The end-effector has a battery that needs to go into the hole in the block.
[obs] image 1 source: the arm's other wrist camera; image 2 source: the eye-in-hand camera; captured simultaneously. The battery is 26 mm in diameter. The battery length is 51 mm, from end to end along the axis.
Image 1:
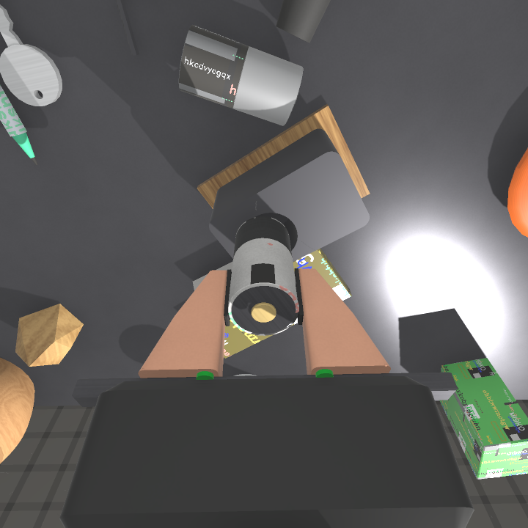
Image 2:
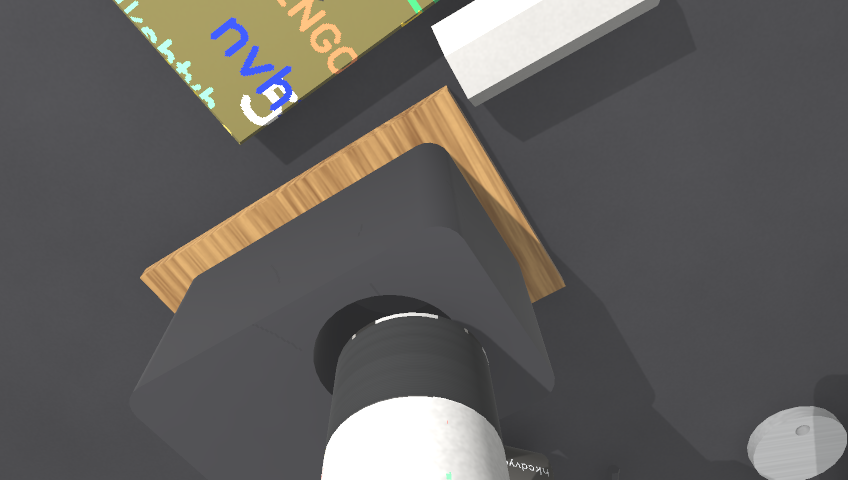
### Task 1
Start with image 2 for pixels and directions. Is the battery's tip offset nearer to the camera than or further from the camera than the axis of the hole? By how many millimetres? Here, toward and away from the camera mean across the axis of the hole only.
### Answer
0.5 mm further
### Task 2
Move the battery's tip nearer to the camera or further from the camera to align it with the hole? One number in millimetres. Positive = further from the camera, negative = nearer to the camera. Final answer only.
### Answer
-0.5
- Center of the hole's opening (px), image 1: (270, 237)
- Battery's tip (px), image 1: (262, 240)
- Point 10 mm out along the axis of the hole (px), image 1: (270, 248)
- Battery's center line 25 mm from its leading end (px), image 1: (262, 270)
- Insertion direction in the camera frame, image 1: [-0.01, -0.57, 0.82]
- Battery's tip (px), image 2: (412, 374)
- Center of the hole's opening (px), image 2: (390, 359)
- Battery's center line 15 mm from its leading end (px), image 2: (414, 439)
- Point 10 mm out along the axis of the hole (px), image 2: (389, 398)
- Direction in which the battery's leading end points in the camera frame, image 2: [-0.03, -0.48, 0.88]
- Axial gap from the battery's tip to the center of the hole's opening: 3.5 mm
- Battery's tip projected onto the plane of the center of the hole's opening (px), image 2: (412, 361)
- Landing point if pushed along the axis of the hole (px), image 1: (262, 236)
